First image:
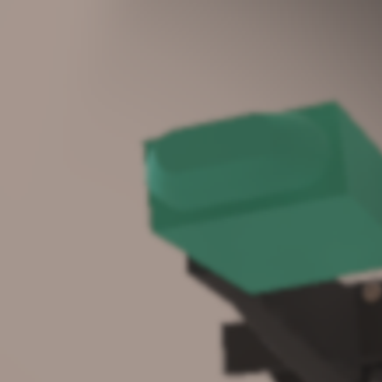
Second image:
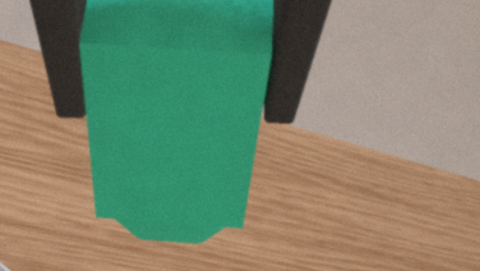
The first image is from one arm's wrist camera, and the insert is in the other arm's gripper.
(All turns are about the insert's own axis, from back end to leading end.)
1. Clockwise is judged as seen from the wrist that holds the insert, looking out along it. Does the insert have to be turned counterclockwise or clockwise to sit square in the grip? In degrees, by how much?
3° counterclockwise
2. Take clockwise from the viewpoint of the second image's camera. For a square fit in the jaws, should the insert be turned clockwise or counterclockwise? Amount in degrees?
3° counterclockwise
